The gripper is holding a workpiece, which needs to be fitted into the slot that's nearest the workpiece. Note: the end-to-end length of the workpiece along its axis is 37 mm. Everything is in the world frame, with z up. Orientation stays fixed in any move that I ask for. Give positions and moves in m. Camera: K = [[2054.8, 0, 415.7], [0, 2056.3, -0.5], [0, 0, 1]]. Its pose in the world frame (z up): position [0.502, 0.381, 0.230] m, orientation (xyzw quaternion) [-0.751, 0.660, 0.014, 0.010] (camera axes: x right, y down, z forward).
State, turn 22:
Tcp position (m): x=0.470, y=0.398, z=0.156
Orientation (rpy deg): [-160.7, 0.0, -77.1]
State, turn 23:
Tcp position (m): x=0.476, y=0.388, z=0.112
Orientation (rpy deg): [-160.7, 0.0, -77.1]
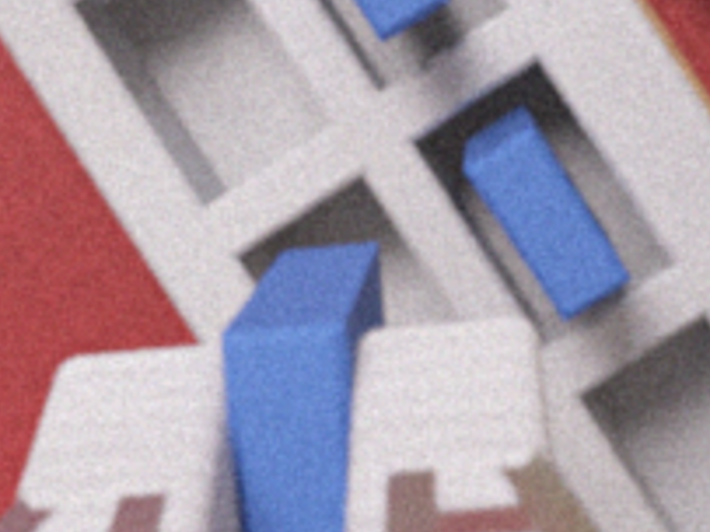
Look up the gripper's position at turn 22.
x=0.470, y=0.398, z=0.156
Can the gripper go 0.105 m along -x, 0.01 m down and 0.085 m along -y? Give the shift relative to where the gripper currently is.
x=-0.105, y=-0.085, z=-0.010
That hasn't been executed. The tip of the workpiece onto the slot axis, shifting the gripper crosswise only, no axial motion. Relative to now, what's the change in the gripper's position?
x=-0.005, y=0.000, z=0.000
